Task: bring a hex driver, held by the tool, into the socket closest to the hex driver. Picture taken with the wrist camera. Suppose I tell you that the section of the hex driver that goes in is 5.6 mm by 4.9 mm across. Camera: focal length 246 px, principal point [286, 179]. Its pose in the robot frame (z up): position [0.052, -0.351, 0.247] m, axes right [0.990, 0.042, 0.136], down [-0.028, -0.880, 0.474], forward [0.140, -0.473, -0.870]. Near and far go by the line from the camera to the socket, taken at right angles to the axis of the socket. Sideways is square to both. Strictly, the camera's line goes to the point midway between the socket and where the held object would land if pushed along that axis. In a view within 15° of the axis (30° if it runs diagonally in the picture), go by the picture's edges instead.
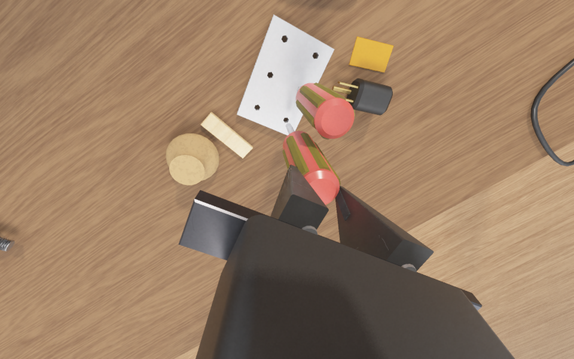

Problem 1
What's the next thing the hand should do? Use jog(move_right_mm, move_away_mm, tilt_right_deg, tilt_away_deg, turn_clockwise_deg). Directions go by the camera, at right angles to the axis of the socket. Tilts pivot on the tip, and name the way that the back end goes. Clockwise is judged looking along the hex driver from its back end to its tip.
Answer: jog(0.3, -0.5, 0, -1, 0)
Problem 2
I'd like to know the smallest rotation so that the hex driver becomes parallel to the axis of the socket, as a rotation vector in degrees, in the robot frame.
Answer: [-1, 0, 0]
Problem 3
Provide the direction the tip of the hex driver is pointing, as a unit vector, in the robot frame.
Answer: [0.00, 0.02, -1.00]
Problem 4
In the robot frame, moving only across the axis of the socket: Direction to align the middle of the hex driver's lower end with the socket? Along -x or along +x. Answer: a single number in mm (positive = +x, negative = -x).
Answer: 0
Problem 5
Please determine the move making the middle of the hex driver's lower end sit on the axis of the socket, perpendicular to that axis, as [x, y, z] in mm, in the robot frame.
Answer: [0.1, 0.6, 0.0]
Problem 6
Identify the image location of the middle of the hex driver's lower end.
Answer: [288, 125]
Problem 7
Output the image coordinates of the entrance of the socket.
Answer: [286, 120]
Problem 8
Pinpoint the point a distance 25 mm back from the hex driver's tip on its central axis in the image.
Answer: [292, 134]
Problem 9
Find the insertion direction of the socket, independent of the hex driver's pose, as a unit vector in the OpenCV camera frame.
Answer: [-0.14, -0.47, 0.87]
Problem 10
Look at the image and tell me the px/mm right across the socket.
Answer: 1.0
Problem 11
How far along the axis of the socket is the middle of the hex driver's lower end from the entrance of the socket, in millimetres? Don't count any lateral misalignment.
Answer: Hard to tell at this size: roughly 13 to 39 mm. A closer look would help.
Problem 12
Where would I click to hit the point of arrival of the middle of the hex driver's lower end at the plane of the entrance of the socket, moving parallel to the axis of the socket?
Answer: [285, 120]
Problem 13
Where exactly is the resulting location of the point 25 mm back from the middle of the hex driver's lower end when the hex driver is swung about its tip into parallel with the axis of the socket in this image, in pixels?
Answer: [292, 133]
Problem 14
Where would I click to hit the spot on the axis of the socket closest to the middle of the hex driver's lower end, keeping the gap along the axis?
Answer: [288, 124]
